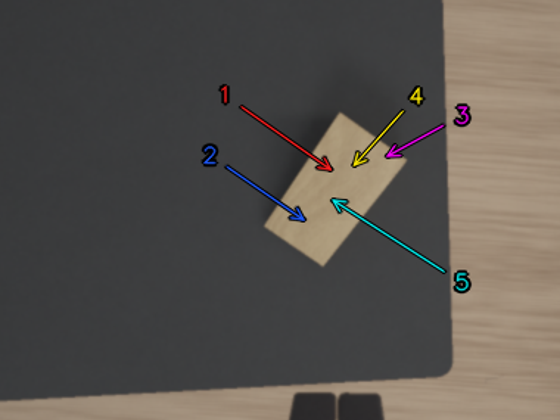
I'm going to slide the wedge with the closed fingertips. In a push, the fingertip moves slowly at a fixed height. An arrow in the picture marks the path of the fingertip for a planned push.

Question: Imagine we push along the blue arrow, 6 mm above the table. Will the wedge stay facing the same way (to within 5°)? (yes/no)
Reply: no
